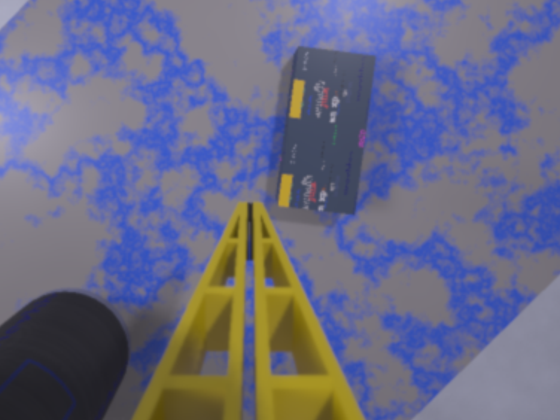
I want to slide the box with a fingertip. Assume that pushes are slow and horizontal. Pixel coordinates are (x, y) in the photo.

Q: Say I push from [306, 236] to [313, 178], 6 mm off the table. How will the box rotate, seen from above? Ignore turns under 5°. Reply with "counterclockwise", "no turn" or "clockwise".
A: no turn
